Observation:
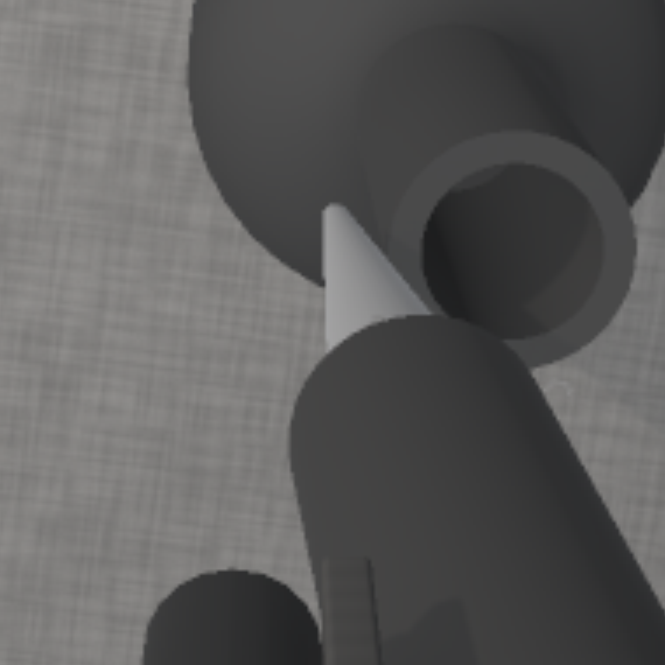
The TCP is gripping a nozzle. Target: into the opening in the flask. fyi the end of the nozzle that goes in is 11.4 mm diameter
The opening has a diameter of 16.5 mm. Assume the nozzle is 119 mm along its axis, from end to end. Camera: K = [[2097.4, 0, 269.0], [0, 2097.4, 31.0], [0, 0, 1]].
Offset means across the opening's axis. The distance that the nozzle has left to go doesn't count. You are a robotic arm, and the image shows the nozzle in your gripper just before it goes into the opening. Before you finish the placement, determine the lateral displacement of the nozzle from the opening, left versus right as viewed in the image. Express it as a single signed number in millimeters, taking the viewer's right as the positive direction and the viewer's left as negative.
-14.1 mm

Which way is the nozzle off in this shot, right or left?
It's off to the left.

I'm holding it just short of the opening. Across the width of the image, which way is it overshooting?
To the left.

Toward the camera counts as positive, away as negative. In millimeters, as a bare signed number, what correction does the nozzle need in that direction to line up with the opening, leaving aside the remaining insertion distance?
-8.2

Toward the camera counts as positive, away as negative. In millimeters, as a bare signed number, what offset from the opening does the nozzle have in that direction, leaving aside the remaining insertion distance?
8.2

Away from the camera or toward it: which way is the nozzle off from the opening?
toward

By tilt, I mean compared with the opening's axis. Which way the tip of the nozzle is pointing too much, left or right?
It points too much to the left.

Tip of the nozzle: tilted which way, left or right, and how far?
3° to the left

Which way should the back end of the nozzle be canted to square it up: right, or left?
It should be canted left.
